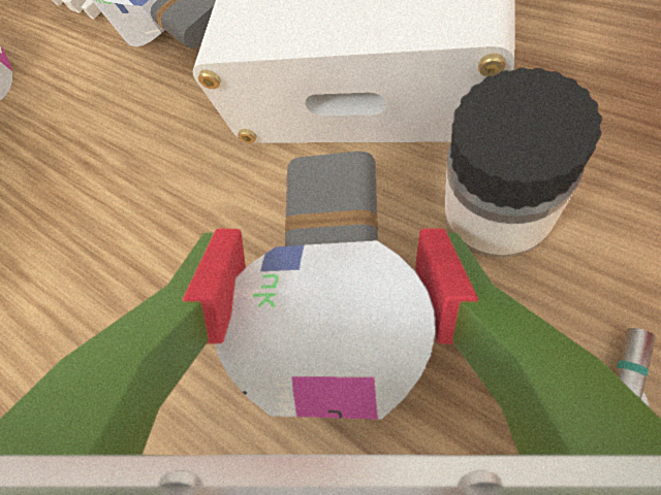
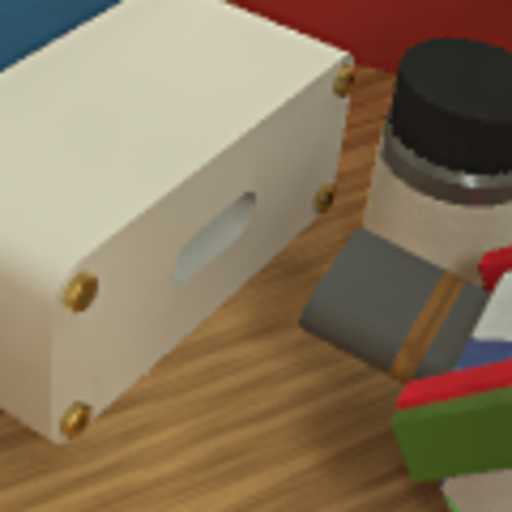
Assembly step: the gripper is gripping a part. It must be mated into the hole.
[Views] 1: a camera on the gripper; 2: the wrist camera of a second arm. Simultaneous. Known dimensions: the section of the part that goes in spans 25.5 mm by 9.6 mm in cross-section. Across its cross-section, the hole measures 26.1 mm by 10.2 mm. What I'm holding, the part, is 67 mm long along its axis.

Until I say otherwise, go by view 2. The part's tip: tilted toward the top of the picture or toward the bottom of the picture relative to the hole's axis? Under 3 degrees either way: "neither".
neither

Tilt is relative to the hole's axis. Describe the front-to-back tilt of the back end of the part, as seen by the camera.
Leaning away from the camera

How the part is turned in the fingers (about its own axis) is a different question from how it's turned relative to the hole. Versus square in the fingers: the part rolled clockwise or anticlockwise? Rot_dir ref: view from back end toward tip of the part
Anticlockwise

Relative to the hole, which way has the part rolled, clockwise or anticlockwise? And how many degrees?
Clockwise, 1 degree

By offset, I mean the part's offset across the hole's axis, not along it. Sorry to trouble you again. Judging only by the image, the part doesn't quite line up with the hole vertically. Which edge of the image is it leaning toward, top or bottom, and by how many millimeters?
Top, 3.1 mm
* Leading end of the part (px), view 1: (330, 161)
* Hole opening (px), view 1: (345, 104)
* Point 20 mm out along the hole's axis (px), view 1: (335, 159)
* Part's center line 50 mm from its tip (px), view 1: (330, 340)
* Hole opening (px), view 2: (215, 237)
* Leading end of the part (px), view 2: (329, 275)
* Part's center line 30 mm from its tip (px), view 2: (486, 357)
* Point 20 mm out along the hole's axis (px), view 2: (309, 286)
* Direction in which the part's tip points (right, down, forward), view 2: [-0.83, -0.45, 0.34]
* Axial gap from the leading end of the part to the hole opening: 23.3 mm
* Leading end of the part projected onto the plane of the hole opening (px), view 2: (217, 218)
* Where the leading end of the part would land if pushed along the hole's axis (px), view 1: (342, 95)
